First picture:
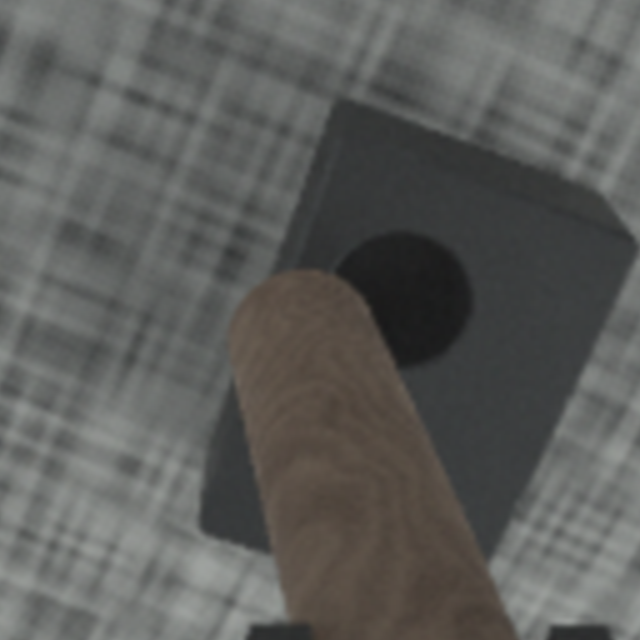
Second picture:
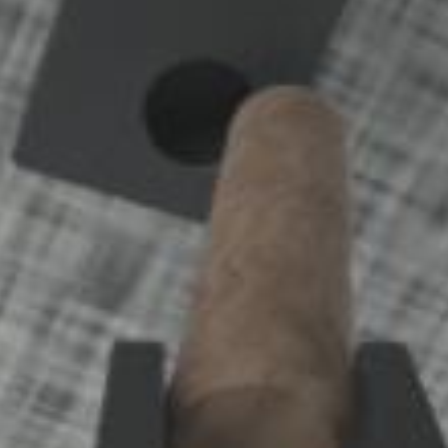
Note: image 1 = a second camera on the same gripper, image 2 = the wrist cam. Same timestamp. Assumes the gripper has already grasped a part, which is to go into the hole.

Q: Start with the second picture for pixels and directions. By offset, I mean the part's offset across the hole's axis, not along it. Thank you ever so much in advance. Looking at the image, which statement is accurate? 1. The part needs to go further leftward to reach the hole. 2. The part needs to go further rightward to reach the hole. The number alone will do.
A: 1
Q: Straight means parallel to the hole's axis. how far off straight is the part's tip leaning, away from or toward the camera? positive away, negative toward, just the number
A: +4°
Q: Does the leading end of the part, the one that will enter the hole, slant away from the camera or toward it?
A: away
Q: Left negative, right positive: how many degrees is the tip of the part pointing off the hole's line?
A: 8°
